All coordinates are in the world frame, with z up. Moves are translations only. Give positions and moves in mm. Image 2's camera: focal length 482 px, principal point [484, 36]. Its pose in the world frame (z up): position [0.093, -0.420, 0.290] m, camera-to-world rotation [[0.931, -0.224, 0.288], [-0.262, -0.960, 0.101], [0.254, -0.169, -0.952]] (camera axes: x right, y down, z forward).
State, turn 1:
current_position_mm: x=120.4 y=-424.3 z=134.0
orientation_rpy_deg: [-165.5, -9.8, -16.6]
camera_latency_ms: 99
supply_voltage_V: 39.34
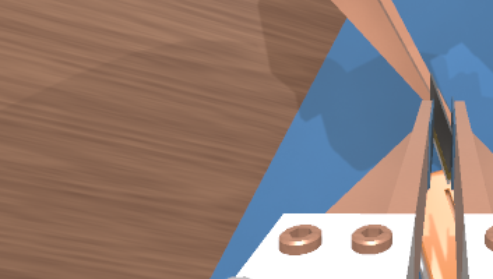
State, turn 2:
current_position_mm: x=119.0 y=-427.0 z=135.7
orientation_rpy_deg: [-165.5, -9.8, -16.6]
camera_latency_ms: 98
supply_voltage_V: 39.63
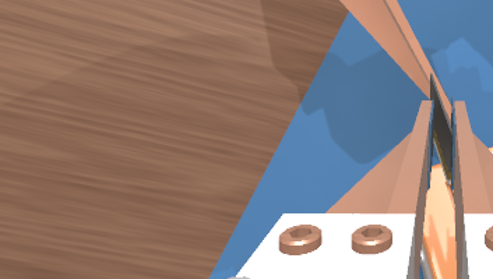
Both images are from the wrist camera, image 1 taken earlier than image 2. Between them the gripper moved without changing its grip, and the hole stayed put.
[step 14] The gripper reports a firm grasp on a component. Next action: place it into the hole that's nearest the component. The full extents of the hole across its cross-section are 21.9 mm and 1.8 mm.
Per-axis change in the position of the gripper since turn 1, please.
x=-1.4 y=-2.7 z=1.7
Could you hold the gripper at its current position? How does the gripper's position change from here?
x=0.0 y=0.0 z=0.0
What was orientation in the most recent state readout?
[-165.5, -9.8, -16.6]
